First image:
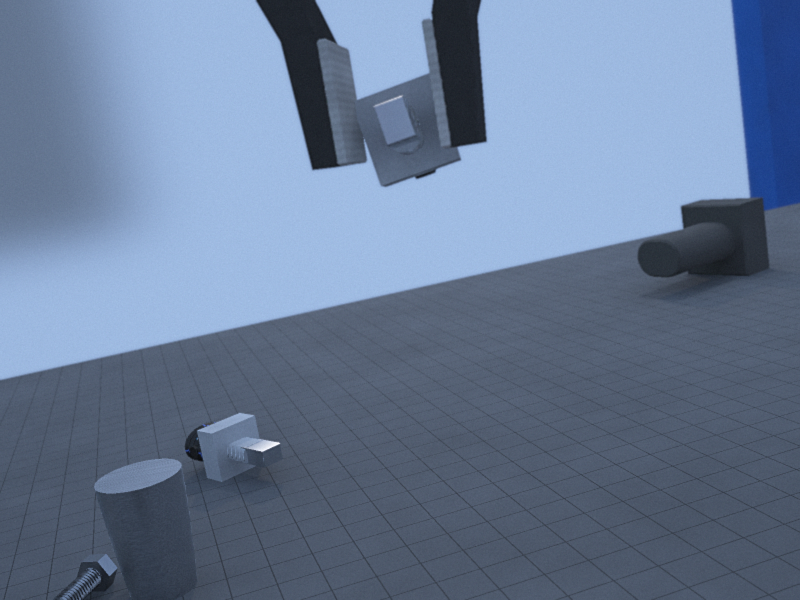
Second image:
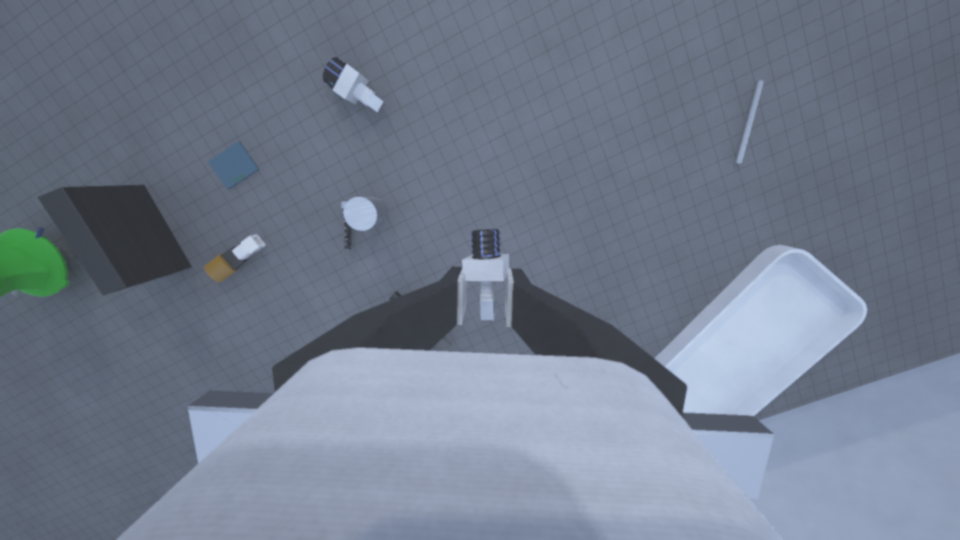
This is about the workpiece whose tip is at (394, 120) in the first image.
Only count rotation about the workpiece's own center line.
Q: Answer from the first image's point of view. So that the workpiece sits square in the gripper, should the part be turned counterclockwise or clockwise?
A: clockwise
